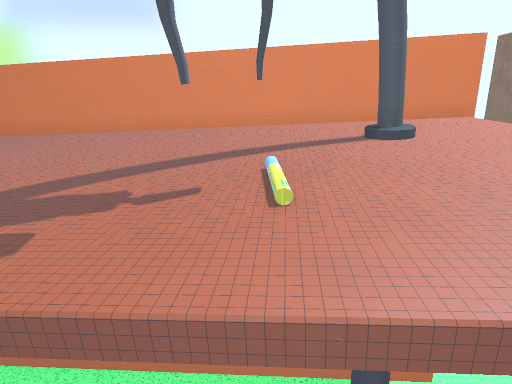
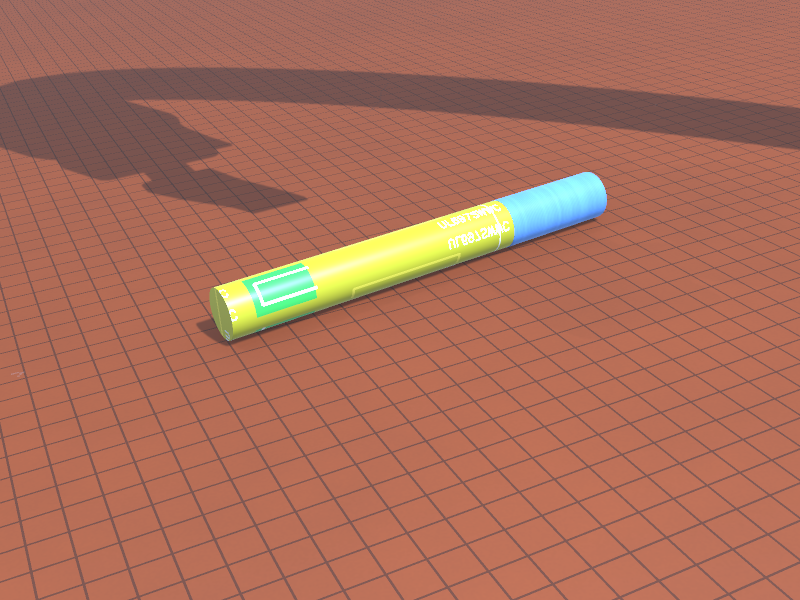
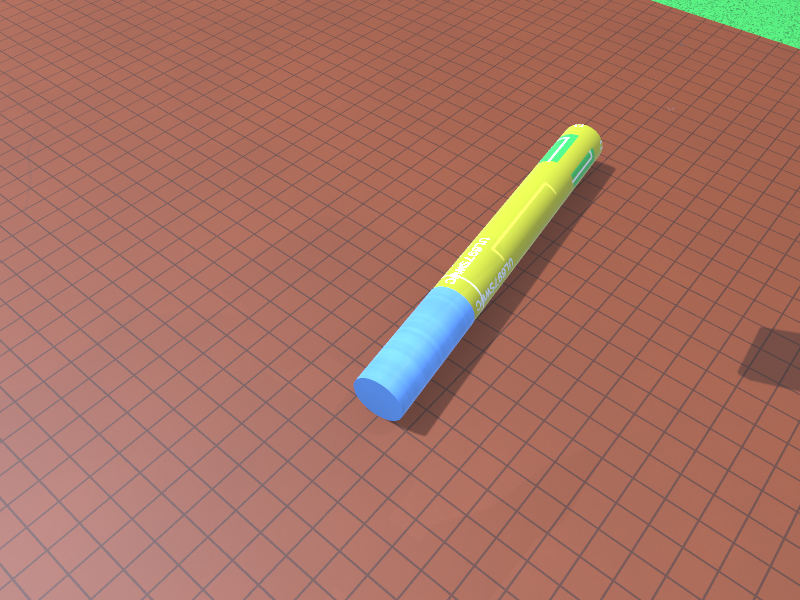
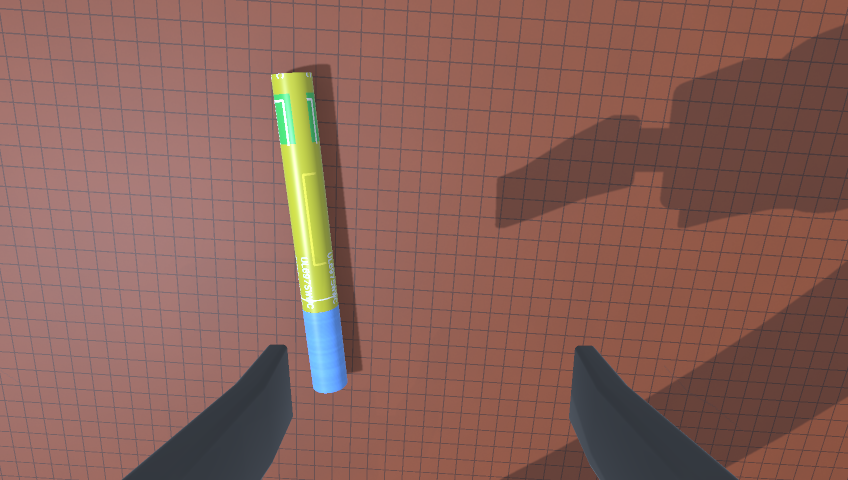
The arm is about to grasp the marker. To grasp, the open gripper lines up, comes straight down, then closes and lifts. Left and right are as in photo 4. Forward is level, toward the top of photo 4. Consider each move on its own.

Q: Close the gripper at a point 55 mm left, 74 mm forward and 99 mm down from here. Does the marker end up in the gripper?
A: Yes.

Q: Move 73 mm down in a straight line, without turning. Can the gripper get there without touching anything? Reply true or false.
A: true

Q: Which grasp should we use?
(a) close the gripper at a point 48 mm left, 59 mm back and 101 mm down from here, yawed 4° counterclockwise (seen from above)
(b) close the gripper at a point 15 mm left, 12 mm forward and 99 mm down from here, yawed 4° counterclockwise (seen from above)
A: (a)

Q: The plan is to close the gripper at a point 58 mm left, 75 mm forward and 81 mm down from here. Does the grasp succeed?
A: No.

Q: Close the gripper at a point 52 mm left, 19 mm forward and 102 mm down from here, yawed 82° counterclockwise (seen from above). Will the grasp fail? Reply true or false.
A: true

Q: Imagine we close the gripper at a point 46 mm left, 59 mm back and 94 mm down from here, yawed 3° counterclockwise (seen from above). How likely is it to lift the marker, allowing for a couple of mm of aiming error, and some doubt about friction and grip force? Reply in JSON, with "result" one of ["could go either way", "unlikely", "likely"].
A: {"result": "could go either way"}

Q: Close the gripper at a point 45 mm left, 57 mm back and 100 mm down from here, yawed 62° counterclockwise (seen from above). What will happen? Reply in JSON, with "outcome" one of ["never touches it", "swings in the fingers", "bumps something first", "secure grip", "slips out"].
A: {"outcome": "slips out"}

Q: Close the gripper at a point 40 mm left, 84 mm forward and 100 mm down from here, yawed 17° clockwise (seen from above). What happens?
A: A finger catches its edge, and pushes it aside.

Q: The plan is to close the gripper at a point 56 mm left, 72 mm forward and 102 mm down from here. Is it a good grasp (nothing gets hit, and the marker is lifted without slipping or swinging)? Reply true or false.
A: true

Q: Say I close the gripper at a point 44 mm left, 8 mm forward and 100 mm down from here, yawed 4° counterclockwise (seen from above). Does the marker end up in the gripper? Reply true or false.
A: true

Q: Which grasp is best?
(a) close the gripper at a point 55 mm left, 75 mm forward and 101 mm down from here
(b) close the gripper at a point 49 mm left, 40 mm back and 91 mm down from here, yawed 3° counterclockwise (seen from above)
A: (a)

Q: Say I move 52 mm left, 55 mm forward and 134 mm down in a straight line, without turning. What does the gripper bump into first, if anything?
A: The table

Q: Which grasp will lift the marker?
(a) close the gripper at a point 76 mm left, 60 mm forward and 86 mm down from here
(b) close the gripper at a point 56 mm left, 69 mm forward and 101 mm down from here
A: (b)

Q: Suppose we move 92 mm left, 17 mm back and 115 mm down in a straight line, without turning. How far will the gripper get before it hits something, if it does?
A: About 126 mm
